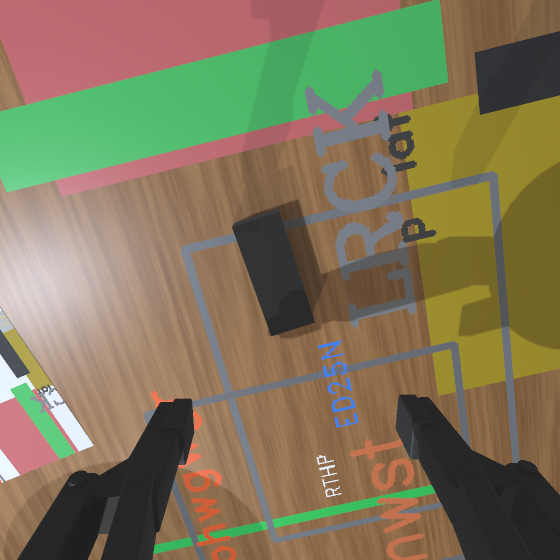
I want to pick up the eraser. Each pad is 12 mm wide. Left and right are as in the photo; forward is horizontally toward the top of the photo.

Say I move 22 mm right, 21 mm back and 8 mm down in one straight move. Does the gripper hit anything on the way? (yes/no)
no

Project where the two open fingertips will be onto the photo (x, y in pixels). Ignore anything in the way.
(257, 448) and (441, 444)

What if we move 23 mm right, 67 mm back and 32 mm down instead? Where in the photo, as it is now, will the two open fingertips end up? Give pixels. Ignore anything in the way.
(263, 495) and (412, 492)

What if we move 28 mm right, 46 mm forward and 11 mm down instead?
(271, 280) and (475, 278)

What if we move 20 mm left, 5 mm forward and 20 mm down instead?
(151, 376) and (333, 373)

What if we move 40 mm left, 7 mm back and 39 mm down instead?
(120, 378) and (281, 376)

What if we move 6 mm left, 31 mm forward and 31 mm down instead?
(188, 302) and (365, 301)

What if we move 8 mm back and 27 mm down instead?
(205, 394) and (375, 391)
